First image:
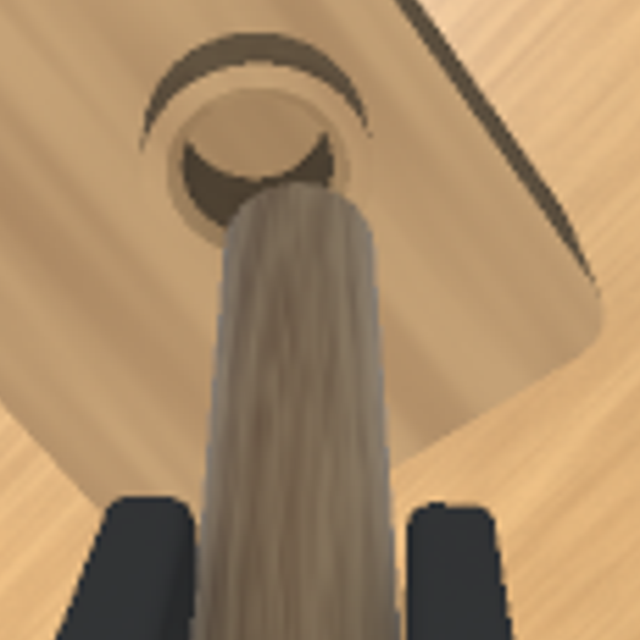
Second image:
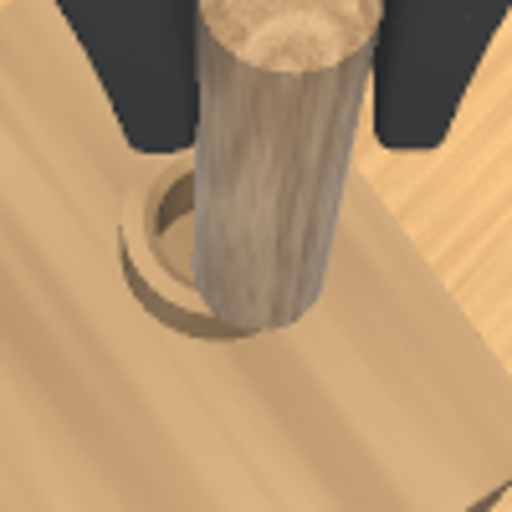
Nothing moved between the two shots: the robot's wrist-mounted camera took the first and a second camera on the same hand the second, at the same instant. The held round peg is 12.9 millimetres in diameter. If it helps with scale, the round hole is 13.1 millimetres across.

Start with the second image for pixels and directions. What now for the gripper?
Swing the held round peg's rear end 2.5° to the right and 2.0° away from the viewer, pivoting on its tip. Shift the held round peg 0.0046 m to the left and 0.0051 m away from the viewer. Then guide it straight in.
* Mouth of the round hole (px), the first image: [258, 172]
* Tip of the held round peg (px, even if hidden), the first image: [299, 243]
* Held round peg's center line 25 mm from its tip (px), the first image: [298, 392]
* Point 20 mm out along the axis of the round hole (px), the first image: [265, 275]
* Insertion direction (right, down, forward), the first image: [-0.09, -0.44, 0.89]
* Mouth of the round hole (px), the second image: [222, 220]
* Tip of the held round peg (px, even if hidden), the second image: [259, 272]
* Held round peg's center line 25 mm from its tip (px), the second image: [268, 185]
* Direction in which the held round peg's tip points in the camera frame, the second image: [-0.10, 0.18, 0.98]
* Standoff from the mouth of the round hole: 0.0018 m
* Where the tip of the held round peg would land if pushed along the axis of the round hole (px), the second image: [257, 277]
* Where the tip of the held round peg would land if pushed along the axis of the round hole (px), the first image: [298, 234]
